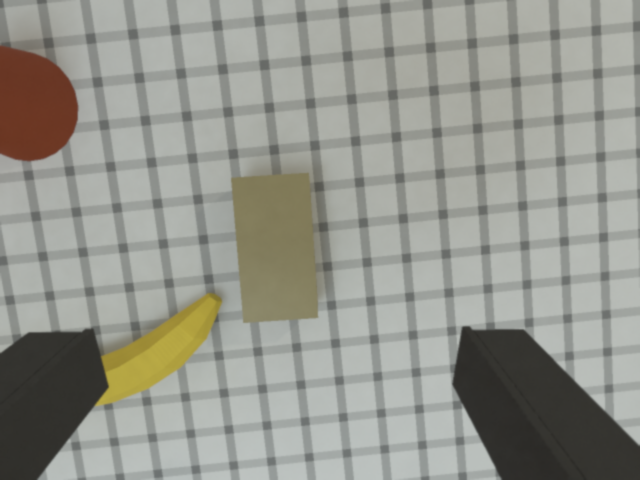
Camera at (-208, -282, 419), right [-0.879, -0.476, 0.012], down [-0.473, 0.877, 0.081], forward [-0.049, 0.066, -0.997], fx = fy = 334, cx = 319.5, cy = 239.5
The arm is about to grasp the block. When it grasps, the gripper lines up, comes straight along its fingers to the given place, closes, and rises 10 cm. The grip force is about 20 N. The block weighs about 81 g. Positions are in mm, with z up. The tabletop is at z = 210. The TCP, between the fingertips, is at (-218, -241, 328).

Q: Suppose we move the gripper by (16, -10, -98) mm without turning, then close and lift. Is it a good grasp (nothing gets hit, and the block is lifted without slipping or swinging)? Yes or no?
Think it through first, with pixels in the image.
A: Open fingertips: (195, 254) and (369, 254)
Their height above the table: 20 mm
Way in: clear.
The fingers overlap it by 10 mm from their tips.
Width at the pads: 42 mm
Once gripped, the pads press on it head-on.
Weight: about 81 g
Center of mass: (278, 246)
The pads can hold that.
Answer: Yes

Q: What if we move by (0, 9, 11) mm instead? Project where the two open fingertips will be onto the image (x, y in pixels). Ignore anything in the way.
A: (58, 408) and (456, 405)

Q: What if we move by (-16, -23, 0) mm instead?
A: (192, 312) and (547, 310)

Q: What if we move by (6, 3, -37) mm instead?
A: (145, 315) and (399, 313)

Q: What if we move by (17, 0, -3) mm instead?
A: (55, 325) and (400, 323)

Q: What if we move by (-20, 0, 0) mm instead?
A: (166, 390) and (515, 387)

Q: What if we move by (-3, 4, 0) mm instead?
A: (106, 373) and (458, 371)
